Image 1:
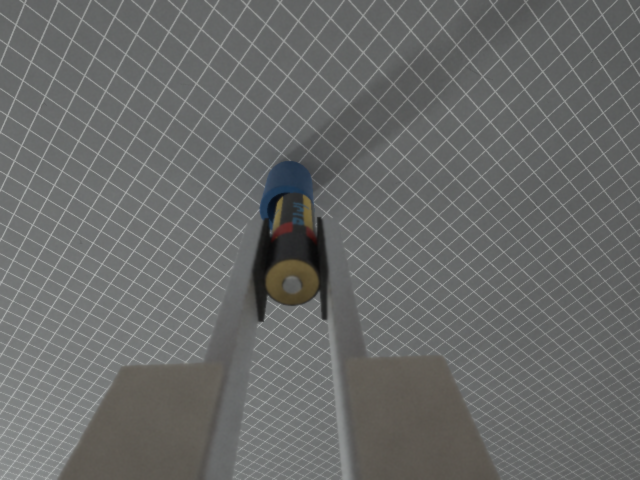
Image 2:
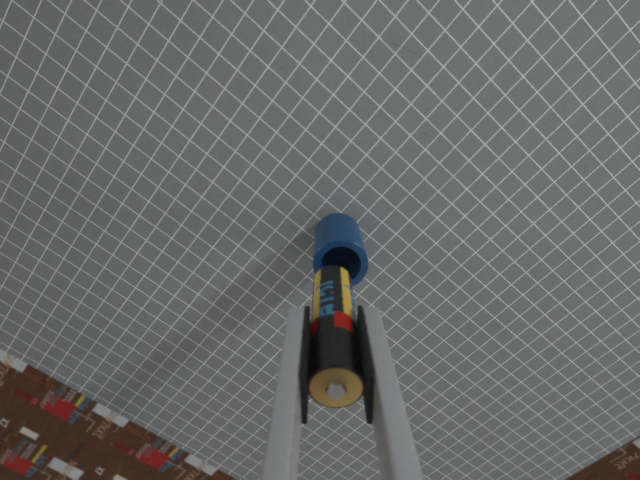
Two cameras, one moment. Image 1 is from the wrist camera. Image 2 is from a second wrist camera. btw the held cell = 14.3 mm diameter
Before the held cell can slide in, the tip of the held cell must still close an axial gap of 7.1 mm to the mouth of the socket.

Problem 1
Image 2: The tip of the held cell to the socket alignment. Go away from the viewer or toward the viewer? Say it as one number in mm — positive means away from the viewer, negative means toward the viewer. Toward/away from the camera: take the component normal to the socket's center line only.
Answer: -3.1
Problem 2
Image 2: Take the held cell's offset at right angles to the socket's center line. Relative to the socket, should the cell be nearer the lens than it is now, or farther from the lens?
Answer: Nearer
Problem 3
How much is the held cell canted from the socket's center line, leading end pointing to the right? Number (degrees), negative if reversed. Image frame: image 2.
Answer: 0.5
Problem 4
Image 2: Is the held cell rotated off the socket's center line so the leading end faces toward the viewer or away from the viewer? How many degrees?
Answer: Toward, 2.8°
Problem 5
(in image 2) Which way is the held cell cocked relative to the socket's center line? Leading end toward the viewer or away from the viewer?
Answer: Toward
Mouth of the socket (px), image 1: (287, 211)
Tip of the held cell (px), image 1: (294, 210)
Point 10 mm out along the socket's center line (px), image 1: (286, 222)
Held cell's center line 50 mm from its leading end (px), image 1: (292, 283)
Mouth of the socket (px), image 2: (340, 265)
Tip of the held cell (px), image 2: (332, 281)
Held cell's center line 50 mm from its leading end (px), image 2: (335, 388)
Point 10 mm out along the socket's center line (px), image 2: (341, 277)
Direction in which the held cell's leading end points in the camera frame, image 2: [0.03, -0.42, 0.91]
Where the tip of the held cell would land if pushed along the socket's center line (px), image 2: (332, 273)
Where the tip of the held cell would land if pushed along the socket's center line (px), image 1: (295, 203)
